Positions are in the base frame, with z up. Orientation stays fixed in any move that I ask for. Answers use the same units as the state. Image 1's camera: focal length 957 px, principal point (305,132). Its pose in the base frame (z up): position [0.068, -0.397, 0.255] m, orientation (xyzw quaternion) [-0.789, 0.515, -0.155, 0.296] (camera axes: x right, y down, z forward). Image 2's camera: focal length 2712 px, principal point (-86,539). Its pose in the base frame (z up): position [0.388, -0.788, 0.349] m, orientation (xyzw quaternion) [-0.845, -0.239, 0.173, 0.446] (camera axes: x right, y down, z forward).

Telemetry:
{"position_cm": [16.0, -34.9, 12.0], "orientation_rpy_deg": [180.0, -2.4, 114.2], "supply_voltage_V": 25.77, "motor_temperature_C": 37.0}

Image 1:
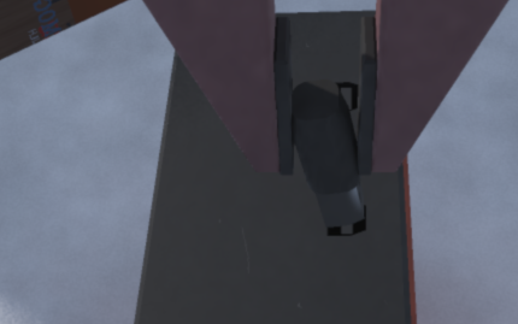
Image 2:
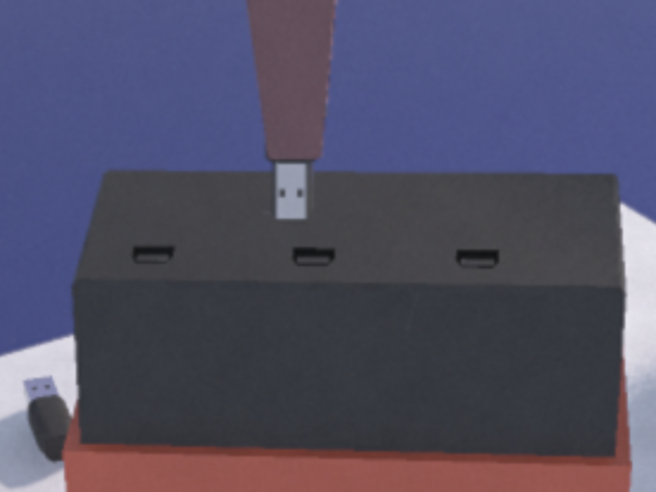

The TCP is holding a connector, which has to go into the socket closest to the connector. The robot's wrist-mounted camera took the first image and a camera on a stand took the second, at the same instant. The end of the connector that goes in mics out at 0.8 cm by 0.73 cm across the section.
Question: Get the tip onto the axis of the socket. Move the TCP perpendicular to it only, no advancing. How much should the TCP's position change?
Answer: [0.4, 0.2, 0.0]
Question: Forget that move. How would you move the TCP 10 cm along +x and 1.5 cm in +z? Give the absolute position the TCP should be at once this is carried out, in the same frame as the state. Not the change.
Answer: [26.0, -34.9, 13.5]
